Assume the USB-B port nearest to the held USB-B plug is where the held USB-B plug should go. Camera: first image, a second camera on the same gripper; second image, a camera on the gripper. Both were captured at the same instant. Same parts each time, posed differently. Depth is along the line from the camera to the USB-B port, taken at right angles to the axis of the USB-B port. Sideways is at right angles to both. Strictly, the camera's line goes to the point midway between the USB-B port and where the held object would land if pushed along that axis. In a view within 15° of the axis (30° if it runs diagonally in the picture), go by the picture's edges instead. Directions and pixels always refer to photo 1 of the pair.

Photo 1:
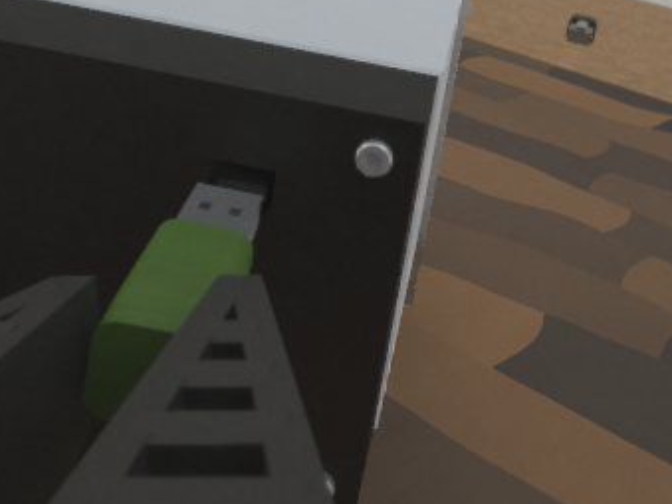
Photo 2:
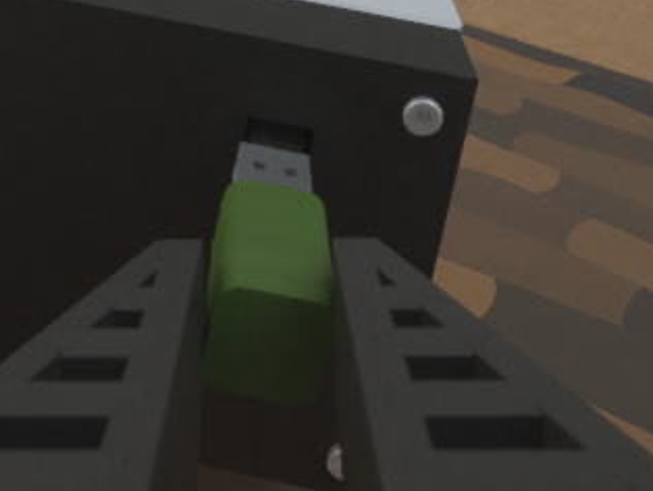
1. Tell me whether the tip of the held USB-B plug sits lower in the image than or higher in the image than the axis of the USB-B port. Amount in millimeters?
Lower, 1 mm
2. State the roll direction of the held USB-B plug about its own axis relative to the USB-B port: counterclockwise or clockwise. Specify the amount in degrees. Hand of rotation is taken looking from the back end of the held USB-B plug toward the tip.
Clockwise, 2°

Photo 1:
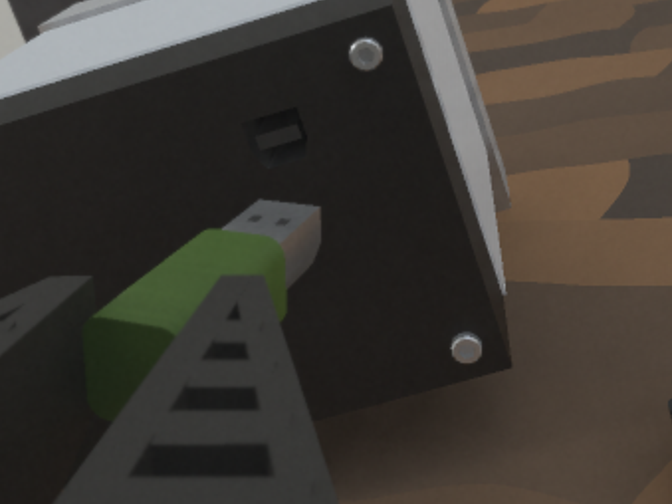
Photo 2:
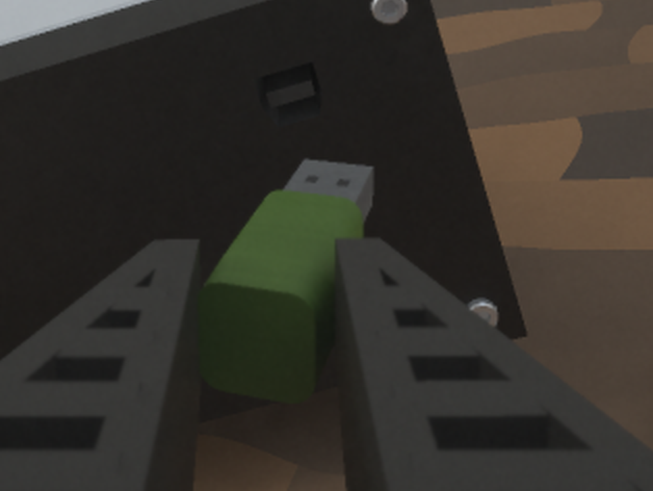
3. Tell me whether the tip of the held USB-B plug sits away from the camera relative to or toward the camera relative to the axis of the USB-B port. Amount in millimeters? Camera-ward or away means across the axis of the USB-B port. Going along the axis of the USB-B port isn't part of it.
Away, 1 mm
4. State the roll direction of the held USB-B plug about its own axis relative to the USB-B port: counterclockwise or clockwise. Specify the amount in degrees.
Clockwise, 17°

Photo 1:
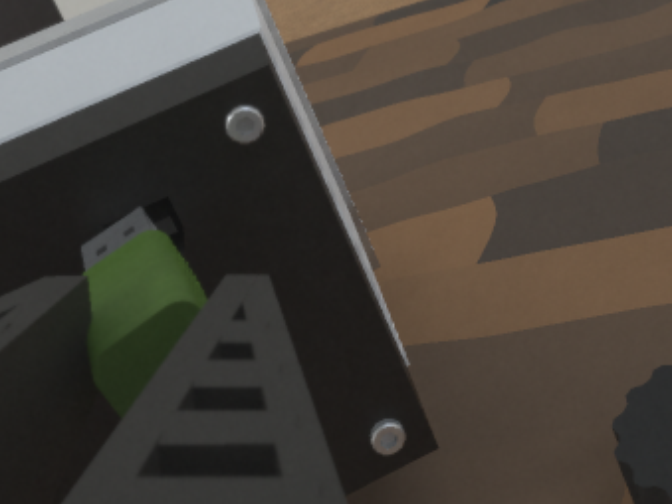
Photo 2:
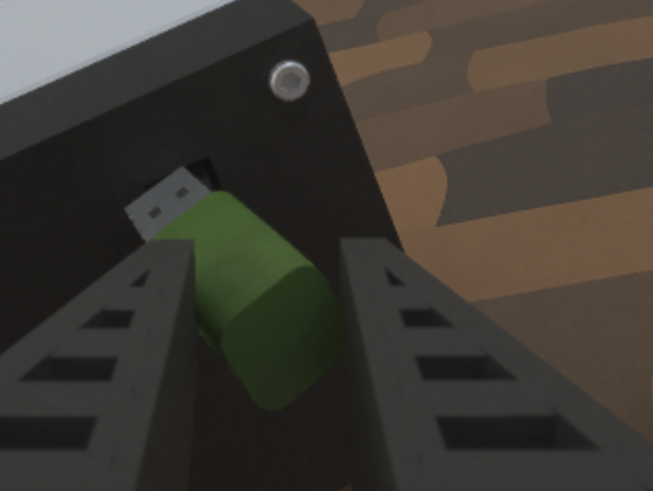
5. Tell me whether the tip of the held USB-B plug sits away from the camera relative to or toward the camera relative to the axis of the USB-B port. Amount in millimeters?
Away, 1 mm
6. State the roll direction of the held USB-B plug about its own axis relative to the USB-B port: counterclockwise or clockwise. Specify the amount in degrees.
Counterclockwise, 8°

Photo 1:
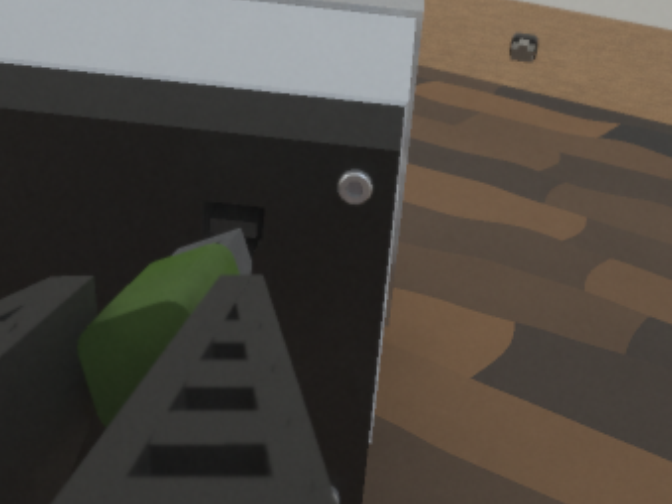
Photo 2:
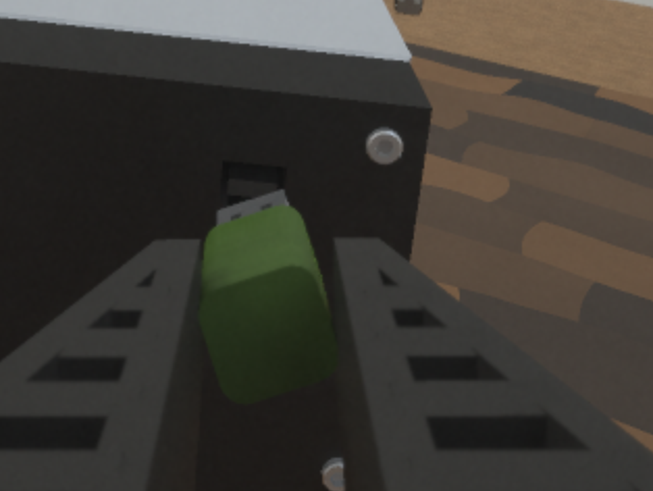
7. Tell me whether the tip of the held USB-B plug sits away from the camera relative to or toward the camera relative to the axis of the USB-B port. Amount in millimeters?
Toward, 1 mm
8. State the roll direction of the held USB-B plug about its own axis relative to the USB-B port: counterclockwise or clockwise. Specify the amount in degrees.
Counterclockwise, 24°

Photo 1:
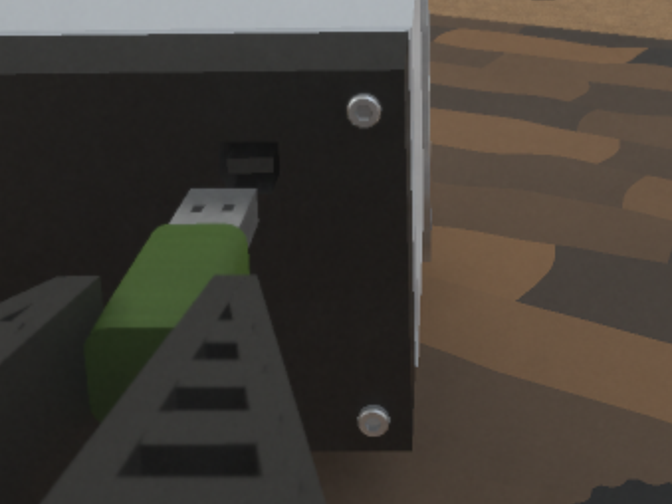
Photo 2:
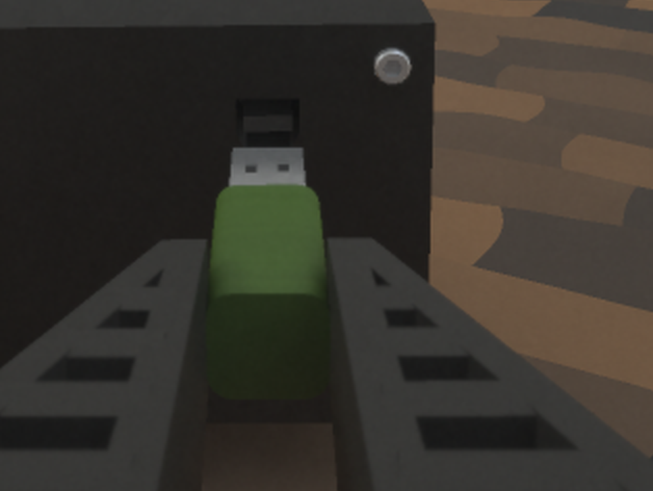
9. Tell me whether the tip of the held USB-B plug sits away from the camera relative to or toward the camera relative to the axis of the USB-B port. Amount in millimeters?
0 mm
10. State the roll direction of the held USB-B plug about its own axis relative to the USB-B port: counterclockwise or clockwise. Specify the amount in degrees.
0°

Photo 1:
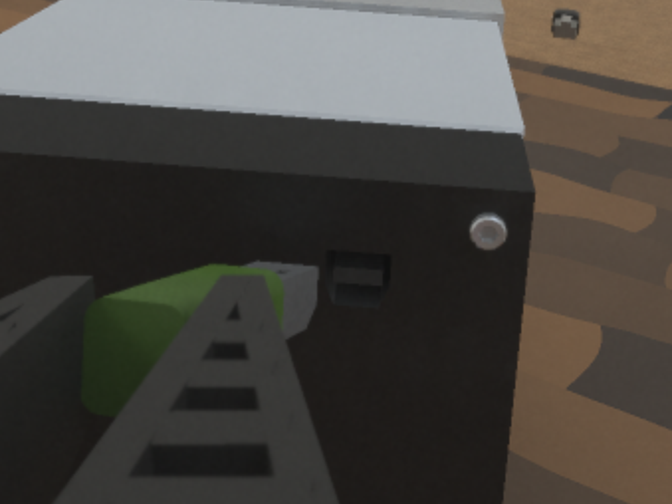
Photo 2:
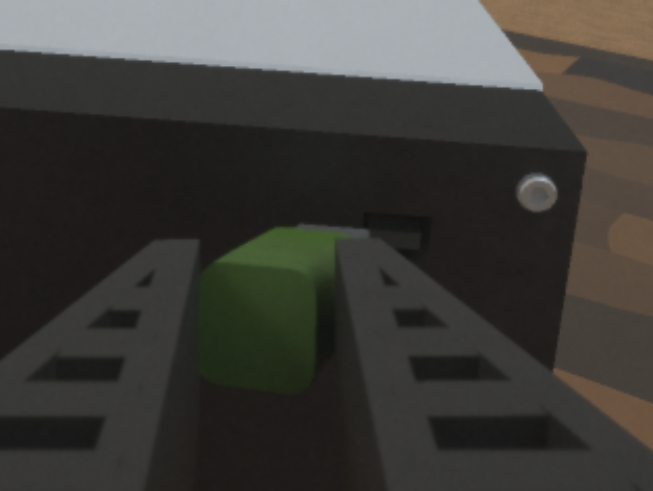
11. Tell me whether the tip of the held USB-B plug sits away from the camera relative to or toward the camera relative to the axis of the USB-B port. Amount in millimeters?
0 mm
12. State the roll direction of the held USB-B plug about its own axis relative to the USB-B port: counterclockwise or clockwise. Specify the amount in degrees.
Counterclockwise, 5°
